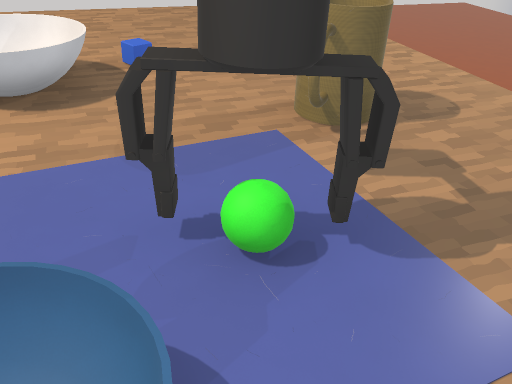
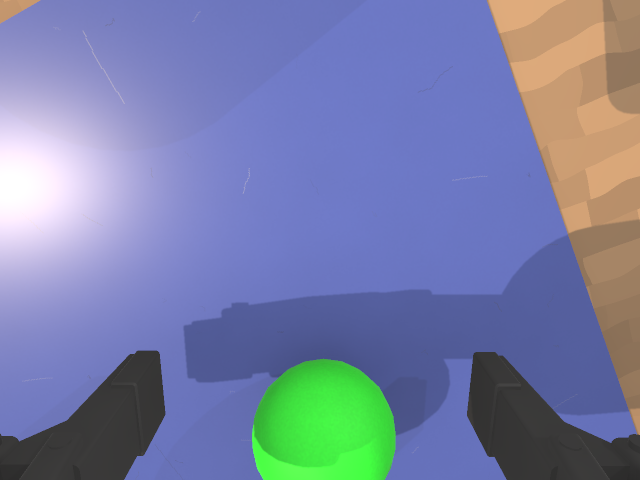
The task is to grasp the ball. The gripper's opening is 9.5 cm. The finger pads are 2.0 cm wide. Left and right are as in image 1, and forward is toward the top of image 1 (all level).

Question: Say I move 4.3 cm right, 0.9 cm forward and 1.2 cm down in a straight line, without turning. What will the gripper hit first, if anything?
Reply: The ball
